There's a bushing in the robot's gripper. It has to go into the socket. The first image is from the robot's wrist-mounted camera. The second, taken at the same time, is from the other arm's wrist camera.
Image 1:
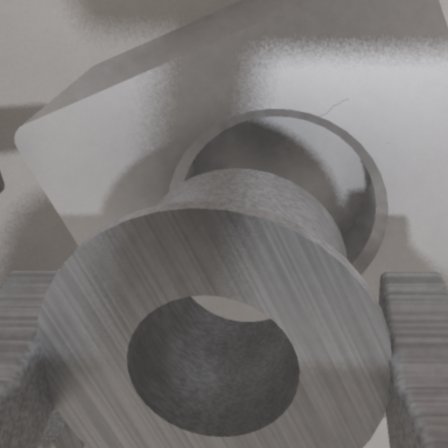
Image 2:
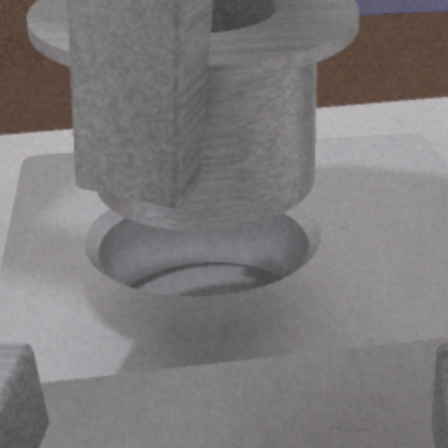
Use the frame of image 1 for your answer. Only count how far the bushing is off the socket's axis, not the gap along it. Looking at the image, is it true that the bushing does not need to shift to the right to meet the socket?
No
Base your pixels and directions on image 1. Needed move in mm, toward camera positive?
3.2 mm
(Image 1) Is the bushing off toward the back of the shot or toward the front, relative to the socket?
Toward the back
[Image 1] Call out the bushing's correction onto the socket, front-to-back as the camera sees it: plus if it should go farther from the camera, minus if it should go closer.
-3.2 mm
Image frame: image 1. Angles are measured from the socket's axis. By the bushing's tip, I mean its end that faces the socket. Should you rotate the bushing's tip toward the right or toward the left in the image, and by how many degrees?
Toward the left, 3°
